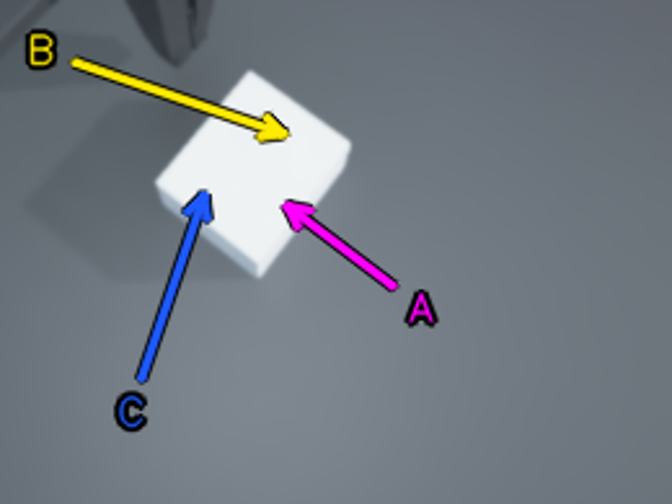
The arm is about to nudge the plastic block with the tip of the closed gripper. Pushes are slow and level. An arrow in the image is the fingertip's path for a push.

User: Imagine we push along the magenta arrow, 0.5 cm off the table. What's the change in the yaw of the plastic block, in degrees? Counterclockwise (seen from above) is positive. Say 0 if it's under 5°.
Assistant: 0
